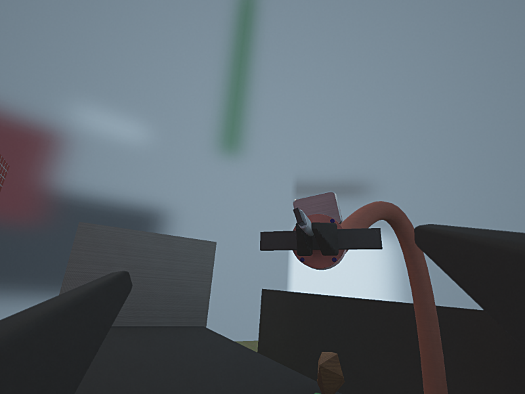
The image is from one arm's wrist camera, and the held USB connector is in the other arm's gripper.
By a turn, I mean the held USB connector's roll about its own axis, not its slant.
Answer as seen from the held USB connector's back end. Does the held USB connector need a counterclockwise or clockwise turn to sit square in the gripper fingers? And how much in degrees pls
counterclockwise, 19°
